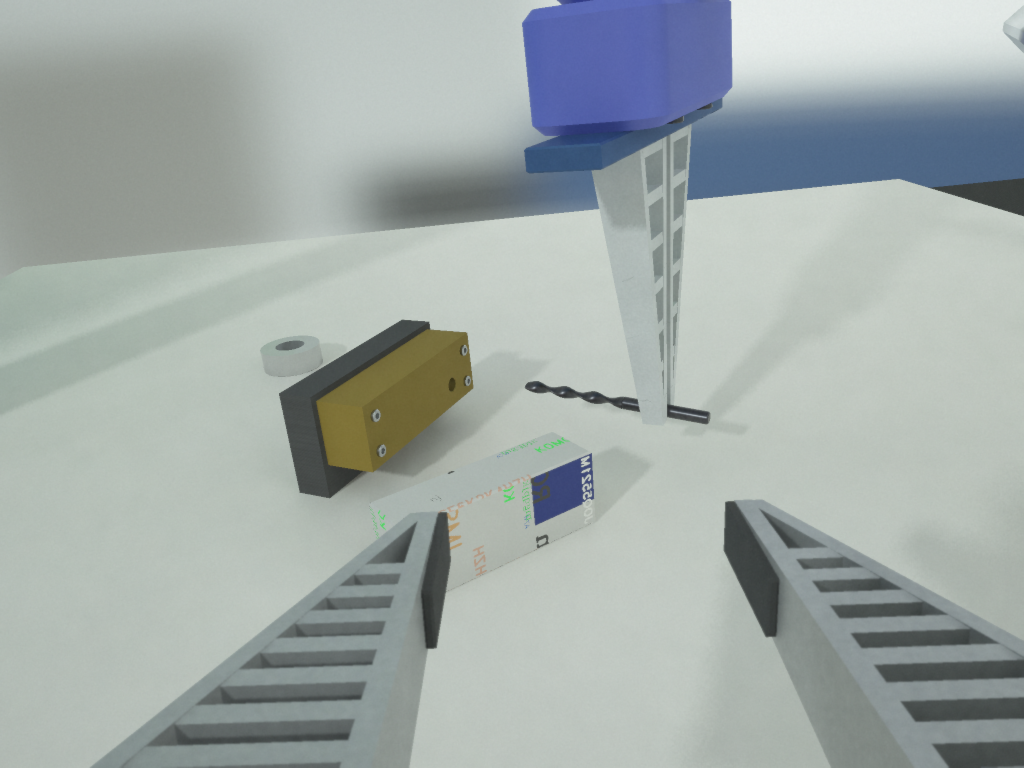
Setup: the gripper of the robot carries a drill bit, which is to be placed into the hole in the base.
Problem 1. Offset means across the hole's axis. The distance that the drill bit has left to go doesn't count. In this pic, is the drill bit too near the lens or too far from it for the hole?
Too near
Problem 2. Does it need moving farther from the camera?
Yes.
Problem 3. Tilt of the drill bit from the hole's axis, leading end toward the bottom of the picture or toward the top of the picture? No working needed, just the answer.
up
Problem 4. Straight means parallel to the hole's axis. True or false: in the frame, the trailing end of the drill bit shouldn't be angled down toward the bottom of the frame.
True
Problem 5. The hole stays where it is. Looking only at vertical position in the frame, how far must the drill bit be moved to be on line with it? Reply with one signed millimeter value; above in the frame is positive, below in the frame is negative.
-2.7 mm
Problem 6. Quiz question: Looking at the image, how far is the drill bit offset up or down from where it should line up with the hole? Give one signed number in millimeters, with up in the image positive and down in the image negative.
+2.7 mm
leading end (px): [527, 385]
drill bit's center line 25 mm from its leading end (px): [591, 396]
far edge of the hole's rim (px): [455, 385]
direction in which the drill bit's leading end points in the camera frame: [-0.89, -0.16, 0.42]
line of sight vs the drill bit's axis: 66°
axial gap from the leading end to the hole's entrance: 33.3 mm
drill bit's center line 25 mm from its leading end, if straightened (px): [592, 392]
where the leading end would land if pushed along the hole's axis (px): [447, 377]
